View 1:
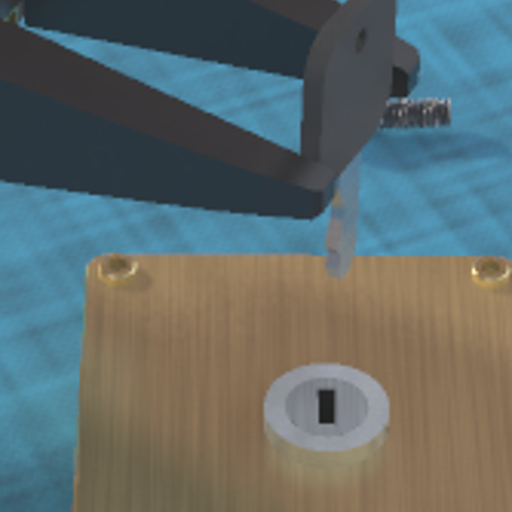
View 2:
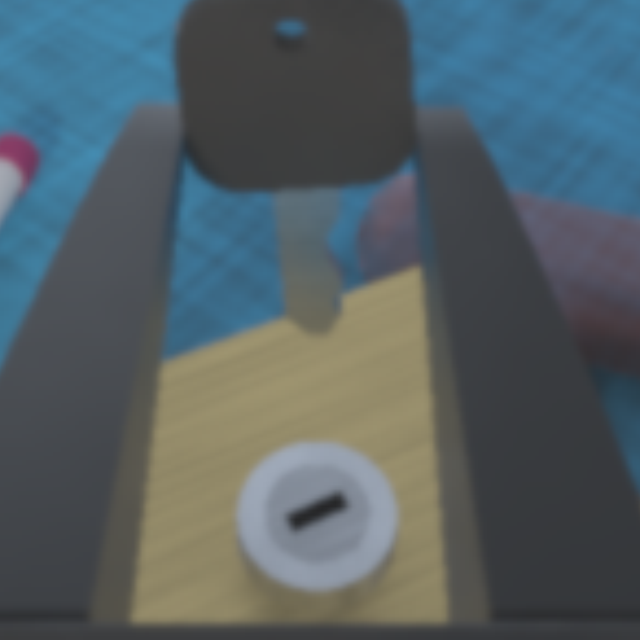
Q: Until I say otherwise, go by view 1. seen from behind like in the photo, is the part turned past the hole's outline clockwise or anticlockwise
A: clockwise
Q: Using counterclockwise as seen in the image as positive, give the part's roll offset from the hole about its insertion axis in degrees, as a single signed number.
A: -26
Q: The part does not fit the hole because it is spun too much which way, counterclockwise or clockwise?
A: clockwise
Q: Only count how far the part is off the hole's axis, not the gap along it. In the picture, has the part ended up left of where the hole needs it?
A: No
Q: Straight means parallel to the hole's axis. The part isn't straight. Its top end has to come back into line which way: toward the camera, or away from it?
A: toward
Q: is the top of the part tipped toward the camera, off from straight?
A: no
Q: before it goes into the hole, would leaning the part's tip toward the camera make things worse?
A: yes
